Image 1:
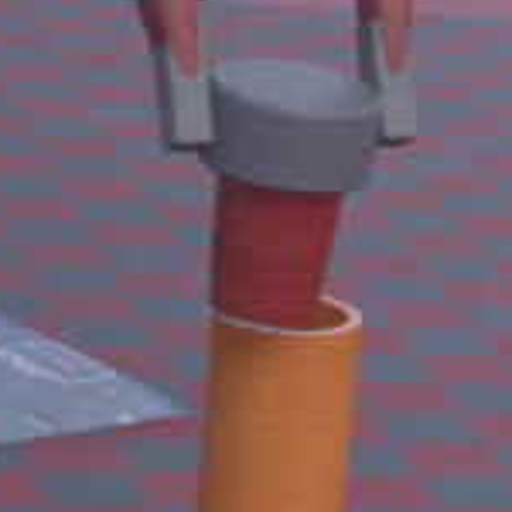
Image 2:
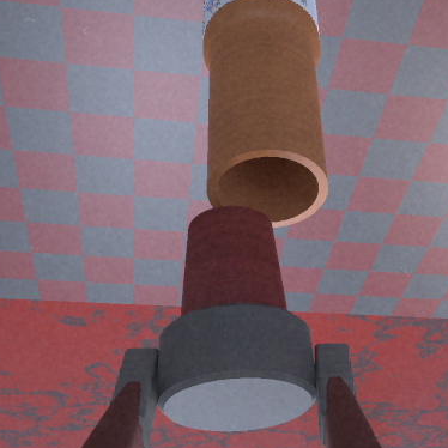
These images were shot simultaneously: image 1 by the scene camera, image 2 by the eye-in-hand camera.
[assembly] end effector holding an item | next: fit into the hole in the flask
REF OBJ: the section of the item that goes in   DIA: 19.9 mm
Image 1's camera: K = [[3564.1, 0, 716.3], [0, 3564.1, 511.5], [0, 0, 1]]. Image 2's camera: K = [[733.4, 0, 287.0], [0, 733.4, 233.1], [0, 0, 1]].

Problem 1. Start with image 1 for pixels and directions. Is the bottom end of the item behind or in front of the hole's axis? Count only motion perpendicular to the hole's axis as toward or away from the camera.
In front

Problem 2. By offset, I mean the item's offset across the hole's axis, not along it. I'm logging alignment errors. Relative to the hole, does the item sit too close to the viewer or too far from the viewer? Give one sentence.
It sits too close to the viewer.

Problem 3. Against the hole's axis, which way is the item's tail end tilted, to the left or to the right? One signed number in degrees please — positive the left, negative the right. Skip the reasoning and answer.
-3.0

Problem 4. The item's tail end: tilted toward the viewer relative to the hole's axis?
Yes

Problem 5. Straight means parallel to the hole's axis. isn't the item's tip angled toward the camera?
no

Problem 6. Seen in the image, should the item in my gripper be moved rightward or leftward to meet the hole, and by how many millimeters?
Rightward, 4 mm

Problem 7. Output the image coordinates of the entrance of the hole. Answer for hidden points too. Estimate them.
(287, 311)

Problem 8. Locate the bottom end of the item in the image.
(262, 307)

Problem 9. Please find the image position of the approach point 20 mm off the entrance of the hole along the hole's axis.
(299, 192)

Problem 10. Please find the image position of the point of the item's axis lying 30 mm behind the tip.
(288, 127)

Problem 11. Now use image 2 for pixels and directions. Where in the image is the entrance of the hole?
(267, 191)

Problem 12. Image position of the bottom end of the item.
(230, 230)

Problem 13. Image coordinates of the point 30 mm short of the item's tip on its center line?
(236, 368)

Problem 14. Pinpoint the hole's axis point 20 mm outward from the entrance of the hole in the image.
(271, 276)

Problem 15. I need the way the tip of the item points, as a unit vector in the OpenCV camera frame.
[-0.08, -0.83, 0.55]

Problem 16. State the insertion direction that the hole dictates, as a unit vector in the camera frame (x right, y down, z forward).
[-0.05, -0.80, 0.60]

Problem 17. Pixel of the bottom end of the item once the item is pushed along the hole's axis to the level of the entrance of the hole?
(230, 217)

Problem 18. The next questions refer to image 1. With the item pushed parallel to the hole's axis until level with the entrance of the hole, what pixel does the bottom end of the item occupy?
(260, 327)

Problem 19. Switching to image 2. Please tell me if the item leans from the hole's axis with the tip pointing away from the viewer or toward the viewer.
Toward

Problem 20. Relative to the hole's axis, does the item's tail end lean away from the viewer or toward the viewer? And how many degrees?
Away, 3.3 deg
